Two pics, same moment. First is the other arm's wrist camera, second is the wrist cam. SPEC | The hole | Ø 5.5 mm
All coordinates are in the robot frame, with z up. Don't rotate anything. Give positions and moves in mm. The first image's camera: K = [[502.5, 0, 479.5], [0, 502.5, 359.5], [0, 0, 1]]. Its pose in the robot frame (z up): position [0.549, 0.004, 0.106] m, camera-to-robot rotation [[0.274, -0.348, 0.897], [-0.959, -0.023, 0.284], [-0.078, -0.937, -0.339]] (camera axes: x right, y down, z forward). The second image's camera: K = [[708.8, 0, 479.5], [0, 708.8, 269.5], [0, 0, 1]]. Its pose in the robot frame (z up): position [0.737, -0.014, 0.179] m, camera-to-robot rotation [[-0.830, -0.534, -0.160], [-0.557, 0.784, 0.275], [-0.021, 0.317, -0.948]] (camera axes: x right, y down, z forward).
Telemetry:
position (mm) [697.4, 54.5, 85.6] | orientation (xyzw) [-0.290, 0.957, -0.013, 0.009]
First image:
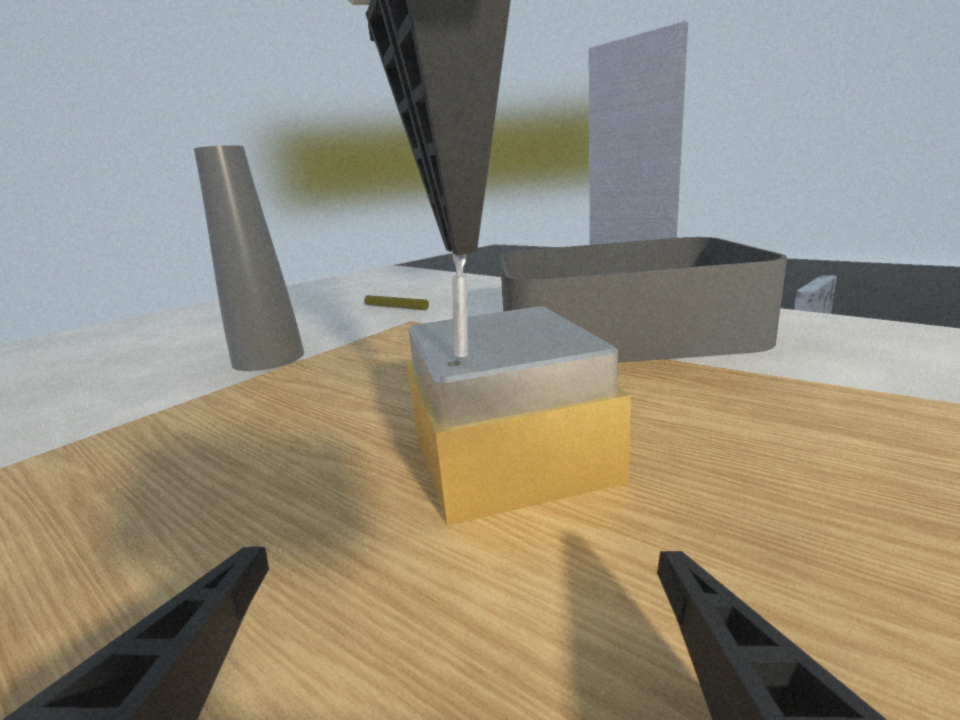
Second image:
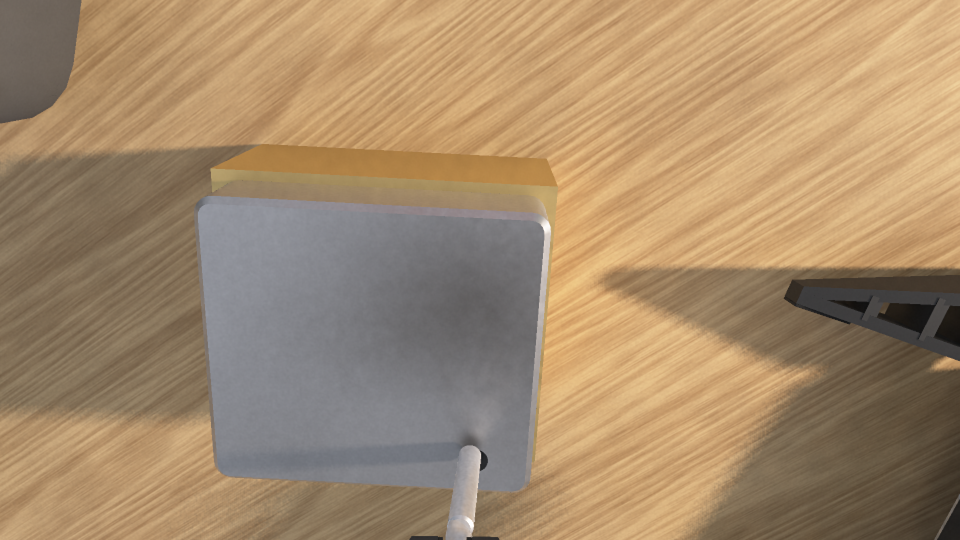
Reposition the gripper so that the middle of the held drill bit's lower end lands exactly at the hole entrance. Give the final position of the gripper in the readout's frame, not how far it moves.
[695.2, 56.2, 83.9]
